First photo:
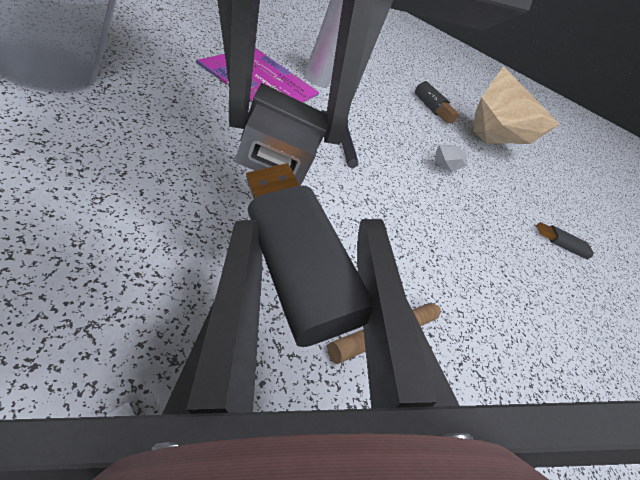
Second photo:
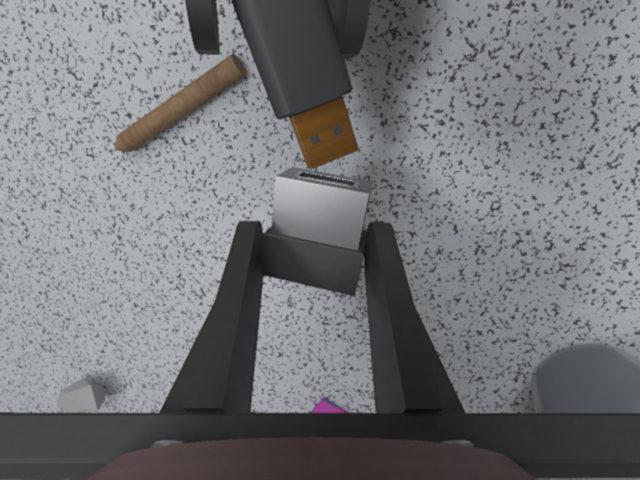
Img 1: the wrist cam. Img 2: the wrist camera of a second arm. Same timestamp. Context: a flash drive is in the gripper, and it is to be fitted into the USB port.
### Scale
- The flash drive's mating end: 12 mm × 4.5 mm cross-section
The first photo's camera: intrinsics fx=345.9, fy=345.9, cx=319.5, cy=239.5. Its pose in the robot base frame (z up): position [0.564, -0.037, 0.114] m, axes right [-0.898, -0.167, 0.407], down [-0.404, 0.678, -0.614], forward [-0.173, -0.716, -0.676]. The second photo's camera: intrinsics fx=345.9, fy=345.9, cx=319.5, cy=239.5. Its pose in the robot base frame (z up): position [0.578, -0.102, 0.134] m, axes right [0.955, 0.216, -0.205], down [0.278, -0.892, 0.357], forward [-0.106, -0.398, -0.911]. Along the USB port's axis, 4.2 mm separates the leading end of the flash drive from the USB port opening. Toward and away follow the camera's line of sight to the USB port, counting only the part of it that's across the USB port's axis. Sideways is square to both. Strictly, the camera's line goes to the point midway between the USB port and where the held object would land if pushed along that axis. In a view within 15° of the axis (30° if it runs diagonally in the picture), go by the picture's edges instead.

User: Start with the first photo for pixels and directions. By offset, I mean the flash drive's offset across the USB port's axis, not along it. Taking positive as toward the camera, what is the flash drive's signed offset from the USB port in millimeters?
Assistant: -2.2 mm
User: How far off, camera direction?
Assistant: 2.2 mm too far from the camera.
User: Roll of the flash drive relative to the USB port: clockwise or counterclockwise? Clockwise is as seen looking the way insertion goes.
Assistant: Counterclockwise
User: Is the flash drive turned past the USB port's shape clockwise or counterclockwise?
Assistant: counterclockwise
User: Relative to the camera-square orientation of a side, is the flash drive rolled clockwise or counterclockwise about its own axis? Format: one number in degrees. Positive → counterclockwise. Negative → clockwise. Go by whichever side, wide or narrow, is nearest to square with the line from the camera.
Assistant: -13
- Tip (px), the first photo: (267, 173)
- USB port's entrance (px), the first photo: (274, 159)
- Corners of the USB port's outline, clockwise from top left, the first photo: (255, 142), (298, 161), (291, 174), (250, 157)
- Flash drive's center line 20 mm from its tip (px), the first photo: (290, 223)
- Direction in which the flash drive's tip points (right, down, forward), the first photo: [-0.37, -0.72, 0.58]
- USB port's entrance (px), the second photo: (327, 178)
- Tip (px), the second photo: (332, 159)
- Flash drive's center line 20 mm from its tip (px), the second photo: (301, 67)
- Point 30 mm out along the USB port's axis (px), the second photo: (349, 27)
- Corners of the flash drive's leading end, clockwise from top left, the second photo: (306, 167), (353, 148), (359, 150), (310, 170)
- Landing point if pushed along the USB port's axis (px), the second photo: (330, 177)
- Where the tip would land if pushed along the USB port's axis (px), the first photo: (270, 165)
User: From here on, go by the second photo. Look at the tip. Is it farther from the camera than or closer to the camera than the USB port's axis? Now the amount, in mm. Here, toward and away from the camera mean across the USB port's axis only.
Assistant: 2.2 mm farther
